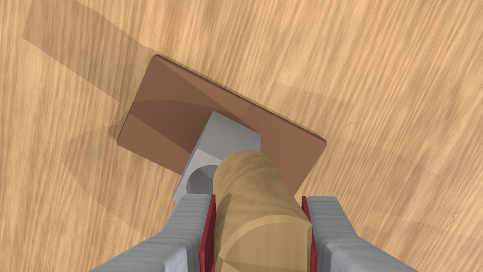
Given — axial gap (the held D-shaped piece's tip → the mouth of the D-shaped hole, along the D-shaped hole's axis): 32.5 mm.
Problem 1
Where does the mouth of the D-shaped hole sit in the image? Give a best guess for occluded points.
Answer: (213, 189)

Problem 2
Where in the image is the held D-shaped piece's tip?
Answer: (247, 183)

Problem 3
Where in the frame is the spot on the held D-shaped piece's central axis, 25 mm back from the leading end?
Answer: (254, 204)

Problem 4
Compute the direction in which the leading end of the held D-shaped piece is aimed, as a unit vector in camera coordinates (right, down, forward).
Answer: [-0.07, -0.16, 0.98]

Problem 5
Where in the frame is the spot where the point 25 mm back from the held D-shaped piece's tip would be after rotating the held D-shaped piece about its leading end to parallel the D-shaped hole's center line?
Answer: (242, 221)

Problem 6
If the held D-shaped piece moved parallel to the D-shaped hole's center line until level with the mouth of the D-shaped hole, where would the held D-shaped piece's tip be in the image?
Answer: (251, 147)

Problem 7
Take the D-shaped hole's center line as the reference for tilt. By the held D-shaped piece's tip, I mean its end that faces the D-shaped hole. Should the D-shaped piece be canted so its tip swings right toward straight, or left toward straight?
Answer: Right

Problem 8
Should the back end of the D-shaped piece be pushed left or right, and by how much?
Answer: Left, 6°

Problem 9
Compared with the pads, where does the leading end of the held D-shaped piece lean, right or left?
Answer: left

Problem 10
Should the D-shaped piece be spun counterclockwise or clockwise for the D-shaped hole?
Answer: Clockwise

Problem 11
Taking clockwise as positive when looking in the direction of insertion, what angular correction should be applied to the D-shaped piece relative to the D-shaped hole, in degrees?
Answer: 27°

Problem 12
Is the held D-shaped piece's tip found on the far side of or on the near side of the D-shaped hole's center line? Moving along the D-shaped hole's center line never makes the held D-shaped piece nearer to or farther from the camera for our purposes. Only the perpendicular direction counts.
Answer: near side

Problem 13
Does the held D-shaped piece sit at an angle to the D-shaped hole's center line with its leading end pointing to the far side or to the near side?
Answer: far side

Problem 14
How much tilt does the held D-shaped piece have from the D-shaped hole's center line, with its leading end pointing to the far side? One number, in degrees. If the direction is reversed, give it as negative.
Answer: 15
